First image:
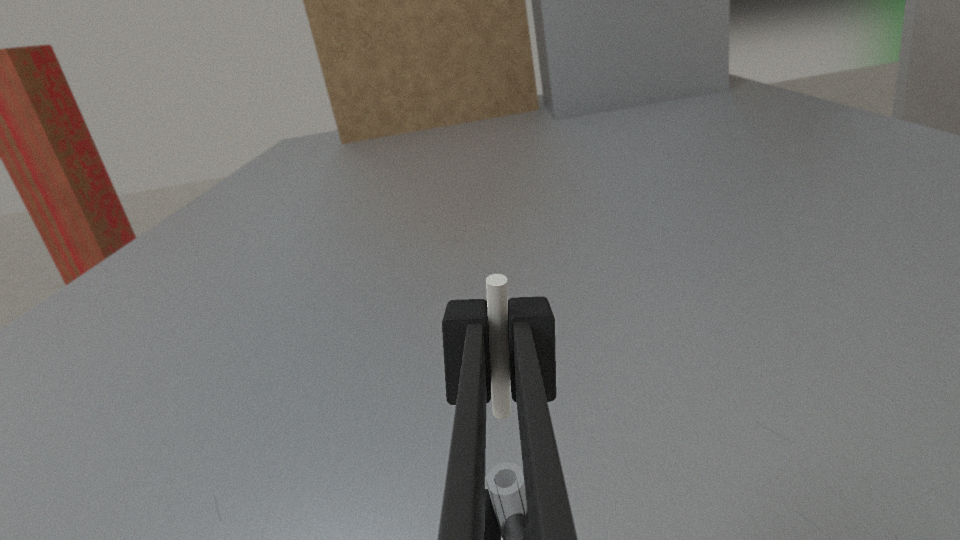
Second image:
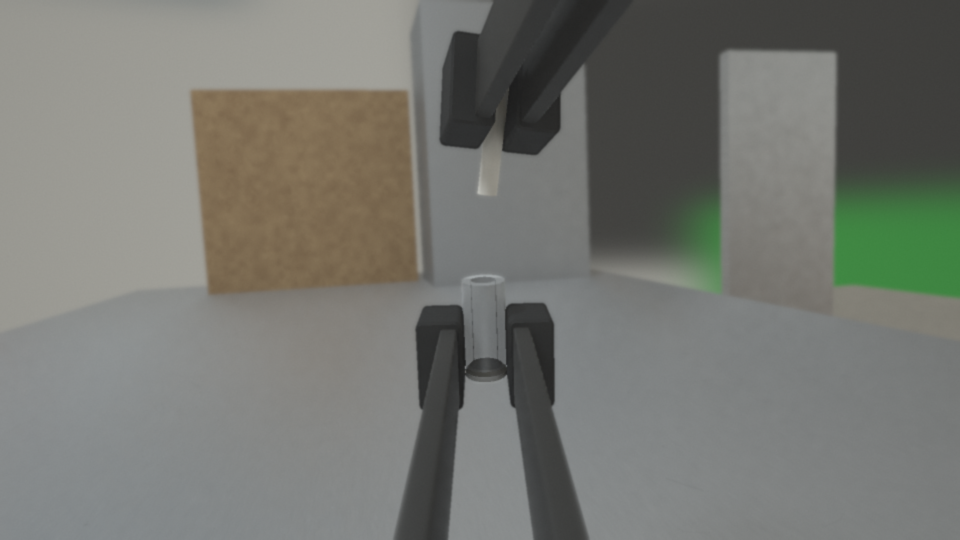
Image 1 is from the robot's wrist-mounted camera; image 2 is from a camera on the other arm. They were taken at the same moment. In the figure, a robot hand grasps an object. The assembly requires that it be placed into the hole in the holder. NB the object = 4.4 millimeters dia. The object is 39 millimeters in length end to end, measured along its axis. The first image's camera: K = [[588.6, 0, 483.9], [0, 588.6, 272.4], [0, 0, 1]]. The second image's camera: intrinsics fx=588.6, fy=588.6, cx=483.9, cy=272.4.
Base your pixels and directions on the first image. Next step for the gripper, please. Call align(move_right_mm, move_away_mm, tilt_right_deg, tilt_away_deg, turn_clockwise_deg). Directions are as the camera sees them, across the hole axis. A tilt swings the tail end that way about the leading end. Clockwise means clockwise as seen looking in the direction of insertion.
align(-3.2, -4.3, -8, 2, 0)
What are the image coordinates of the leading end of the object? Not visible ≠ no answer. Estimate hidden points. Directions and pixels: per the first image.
[501, 412]
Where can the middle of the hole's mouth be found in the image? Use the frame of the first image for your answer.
[505, 478]
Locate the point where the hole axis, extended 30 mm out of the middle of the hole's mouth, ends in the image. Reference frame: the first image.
[483, 394]
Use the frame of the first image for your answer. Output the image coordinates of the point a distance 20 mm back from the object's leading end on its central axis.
[499, 350]
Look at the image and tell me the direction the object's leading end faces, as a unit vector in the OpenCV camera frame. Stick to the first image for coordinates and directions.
[0.04, 0.83, 0.56]
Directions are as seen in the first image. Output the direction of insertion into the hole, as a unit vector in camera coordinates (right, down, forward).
[0.18, 0.82, 0.54]
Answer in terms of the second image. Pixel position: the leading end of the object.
[487, 194]
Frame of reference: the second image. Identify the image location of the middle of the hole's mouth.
[483, 279]
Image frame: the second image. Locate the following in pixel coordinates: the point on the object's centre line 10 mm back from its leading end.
[492, 150]
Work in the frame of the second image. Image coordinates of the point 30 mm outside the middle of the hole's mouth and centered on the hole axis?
[478, 144]
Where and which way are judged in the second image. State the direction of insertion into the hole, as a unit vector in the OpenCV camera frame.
[0.03, 0.97, 0.24]
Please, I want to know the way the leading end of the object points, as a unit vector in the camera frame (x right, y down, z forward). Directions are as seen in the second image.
[-0.11, 0.97, 0.23]
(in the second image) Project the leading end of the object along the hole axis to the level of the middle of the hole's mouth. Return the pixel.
[489, 274]
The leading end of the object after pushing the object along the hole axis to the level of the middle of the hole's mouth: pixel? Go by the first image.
[513, 461]
